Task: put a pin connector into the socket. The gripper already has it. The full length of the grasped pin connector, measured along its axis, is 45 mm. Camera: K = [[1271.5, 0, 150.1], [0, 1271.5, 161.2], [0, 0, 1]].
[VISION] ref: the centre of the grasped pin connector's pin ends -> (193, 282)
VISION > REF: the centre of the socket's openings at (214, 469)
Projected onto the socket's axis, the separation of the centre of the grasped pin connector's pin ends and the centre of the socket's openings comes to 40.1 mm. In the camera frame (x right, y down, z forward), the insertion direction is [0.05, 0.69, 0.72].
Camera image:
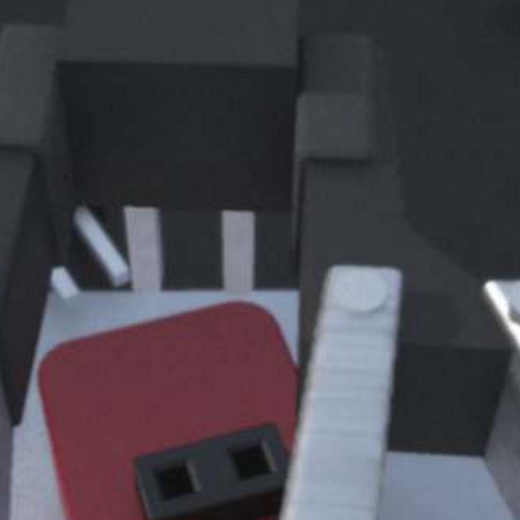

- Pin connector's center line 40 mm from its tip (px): (182, 54)
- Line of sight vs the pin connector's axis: 38°
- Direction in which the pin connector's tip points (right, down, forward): [0.05, 0.69, 0.72]
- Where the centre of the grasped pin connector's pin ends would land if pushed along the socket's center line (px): (199, 444)
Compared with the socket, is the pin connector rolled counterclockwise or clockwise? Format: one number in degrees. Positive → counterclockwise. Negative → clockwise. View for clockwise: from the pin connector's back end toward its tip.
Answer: -21
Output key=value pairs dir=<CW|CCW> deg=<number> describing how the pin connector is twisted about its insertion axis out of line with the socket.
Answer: dir=CW deg=21
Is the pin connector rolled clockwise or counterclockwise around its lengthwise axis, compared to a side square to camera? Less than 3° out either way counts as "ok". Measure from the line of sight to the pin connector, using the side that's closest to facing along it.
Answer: Clockwise
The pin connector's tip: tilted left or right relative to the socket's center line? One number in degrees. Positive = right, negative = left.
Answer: 0
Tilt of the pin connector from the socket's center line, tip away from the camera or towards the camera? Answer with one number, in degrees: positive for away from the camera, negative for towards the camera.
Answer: 0
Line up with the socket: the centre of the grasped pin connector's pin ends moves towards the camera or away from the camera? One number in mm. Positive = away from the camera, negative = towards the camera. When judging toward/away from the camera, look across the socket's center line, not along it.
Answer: -4.4
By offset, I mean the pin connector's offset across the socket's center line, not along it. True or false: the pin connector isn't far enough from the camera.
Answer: False
